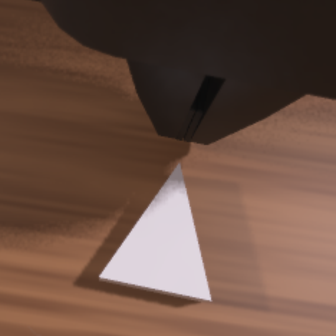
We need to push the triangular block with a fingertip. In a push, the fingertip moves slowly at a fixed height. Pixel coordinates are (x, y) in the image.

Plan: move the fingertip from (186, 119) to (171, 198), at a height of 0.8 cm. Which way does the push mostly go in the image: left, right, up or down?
down

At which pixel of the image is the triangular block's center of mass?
(160, 248)

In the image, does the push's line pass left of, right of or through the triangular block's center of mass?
Through it

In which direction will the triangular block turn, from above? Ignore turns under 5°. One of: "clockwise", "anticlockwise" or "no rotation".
no rotation
